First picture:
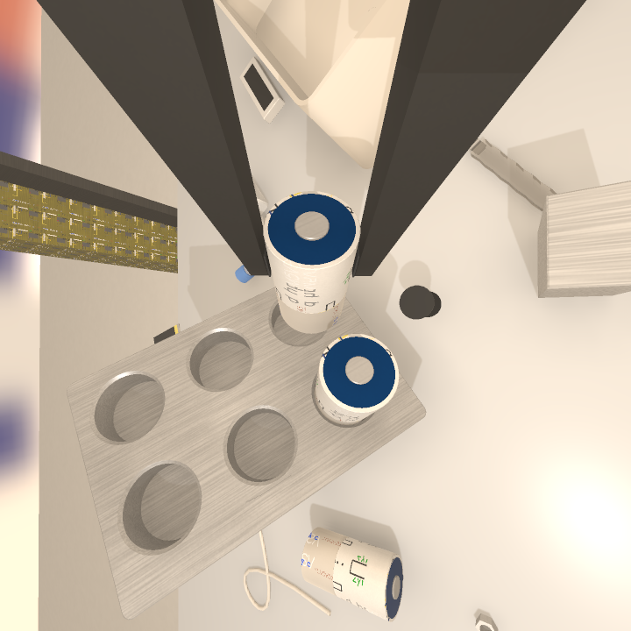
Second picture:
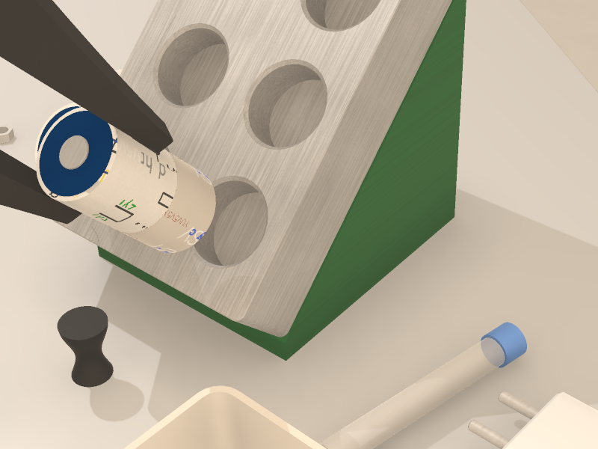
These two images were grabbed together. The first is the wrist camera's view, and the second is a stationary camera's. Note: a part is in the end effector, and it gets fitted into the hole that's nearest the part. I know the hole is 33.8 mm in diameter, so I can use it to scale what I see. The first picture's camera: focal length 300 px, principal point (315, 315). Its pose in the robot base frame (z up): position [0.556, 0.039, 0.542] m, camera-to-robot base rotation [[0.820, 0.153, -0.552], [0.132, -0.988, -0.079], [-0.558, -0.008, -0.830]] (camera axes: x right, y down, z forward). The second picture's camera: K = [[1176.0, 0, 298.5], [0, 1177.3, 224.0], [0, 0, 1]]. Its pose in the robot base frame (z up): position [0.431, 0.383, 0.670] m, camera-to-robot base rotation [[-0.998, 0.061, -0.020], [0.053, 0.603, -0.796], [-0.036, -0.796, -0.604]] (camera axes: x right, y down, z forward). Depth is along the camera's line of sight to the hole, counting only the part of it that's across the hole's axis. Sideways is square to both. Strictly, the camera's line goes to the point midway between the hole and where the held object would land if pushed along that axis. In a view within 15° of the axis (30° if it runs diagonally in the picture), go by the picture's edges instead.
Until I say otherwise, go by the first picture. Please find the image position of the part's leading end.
(311, 304)
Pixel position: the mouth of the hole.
(299, 317)
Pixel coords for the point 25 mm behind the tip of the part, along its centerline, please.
(311, 280)
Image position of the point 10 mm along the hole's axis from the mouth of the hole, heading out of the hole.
(299, 310)
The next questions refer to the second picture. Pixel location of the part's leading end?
(178, 210)
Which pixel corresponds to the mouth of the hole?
(226, 221)
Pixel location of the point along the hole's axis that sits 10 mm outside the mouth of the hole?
(212, 215)
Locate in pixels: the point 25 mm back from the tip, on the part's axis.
(139, 188)
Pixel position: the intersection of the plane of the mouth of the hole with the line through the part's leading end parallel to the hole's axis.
(210, 225)
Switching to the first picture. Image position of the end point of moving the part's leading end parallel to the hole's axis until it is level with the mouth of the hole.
(310, 322)
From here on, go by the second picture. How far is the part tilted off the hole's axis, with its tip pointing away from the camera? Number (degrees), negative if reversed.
-1
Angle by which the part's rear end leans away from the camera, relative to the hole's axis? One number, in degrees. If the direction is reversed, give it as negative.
1
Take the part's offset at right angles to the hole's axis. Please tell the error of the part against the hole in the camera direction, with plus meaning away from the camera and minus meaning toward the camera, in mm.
+5.7 mm
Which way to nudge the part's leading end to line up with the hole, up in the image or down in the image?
Up
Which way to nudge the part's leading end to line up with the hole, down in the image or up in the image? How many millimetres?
4.0 mm up
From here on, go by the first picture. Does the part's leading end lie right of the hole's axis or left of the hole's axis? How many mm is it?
6.4 mm right
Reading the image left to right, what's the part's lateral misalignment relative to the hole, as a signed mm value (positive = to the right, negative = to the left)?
+6.4 mm
